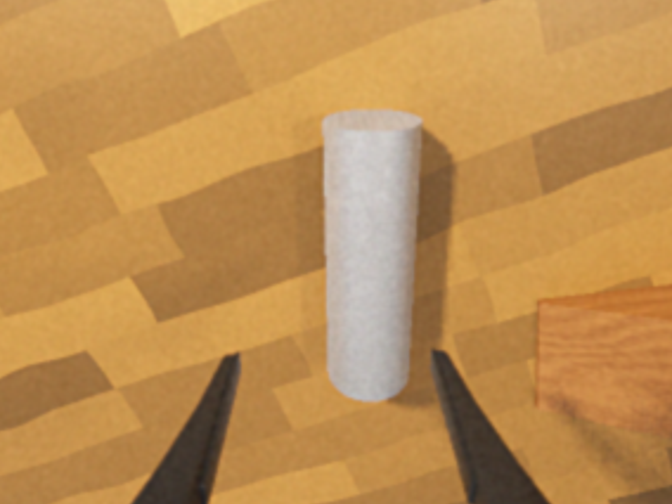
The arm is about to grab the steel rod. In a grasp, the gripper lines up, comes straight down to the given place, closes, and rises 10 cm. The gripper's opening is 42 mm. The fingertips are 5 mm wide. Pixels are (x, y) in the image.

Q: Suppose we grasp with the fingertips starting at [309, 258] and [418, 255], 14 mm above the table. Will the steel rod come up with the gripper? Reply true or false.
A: true
